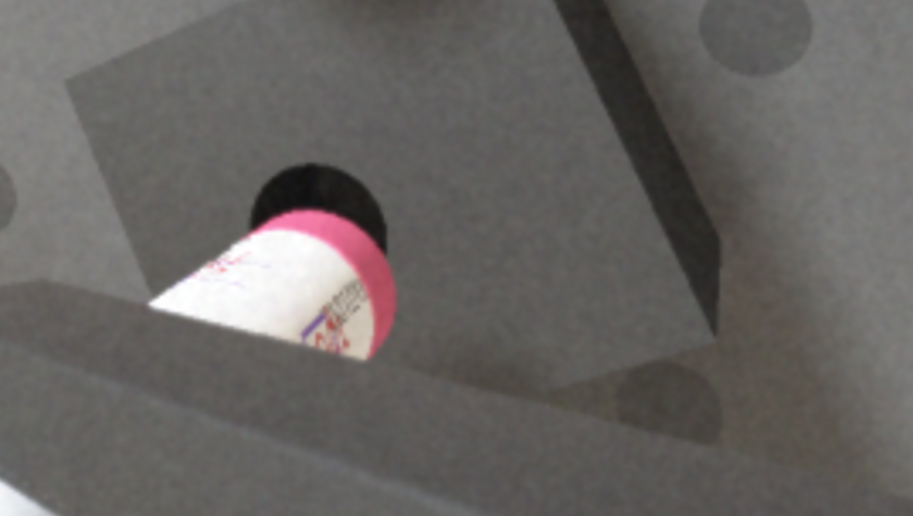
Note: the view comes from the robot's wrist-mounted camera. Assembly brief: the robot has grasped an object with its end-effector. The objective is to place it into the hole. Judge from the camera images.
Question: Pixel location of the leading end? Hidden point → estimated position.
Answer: (317, 288)
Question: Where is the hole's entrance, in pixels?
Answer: (317, 232)
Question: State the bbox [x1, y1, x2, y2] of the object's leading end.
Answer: [251, 219, 386, 356]
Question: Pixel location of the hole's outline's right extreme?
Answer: (387, 240)
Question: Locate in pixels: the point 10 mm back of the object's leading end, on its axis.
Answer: (289, 314)
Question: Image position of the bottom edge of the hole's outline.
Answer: (316, 301)
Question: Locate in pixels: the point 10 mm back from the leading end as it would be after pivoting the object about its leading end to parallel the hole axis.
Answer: (289, 314)
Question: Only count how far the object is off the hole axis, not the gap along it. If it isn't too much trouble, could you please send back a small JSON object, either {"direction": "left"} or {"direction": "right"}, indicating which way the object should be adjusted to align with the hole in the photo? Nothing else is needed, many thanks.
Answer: {"direction": "left"}
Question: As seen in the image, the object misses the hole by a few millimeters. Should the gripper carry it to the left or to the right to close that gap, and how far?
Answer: To the left, 6 mm
